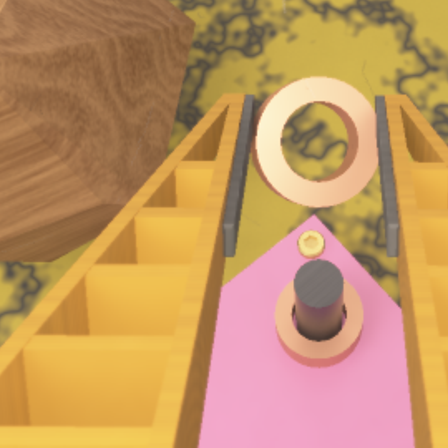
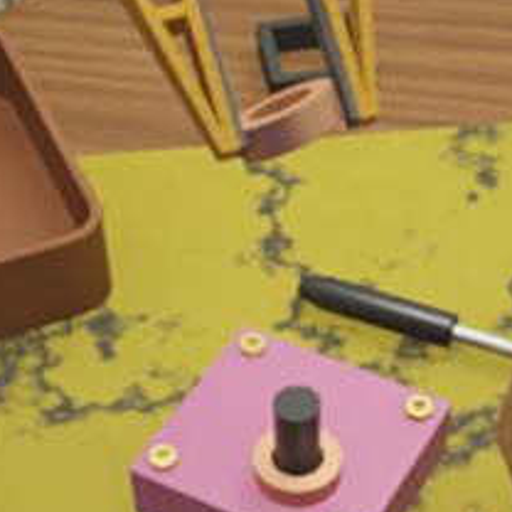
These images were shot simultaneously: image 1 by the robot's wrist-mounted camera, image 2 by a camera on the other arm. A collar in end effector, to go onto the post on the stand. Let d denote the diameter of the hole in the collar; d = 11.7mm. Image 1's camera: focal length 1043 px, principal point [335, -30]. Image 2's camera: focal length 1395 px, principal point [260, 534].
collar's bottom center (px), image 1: [310, 141]
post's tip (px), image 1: [318, 283]
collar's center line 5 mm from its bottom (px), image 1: [318, 141]
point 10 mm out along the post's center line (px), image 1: [318, 262]
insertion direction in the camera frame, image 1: [-0.01, 0.63, 0.78]
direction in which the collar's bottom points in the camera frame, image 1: [-0.24, 0.16, 0.96]
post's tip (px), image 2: [297, 402]
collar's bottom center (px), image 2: [293, 138]
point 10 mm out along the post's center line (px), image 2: [296, 367]
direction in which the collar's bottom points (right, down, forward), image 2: [0.40, 0.80, 0.44]
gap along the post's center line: 61.5 mm
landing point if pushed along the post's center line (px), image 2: [296, 391]
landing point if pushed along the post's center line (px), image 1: [313, 297]
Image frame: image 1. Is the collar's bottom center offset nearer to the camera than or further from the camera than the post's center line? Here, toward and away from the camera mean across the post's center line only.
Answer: nearer
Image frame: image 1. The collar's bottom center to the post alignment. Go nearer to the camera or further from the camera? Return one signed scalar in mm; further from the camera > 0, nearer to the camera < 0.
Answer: 2.9
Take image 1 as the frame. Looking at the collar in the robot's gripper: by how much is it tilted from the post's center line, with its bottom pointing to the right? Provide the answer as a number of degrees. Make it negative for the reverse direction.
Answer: -13
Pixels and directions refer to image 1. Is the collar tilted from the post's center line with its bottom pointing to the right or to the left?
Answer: left
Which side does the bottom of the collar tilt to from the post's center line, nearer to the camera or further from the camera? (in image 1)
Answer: further
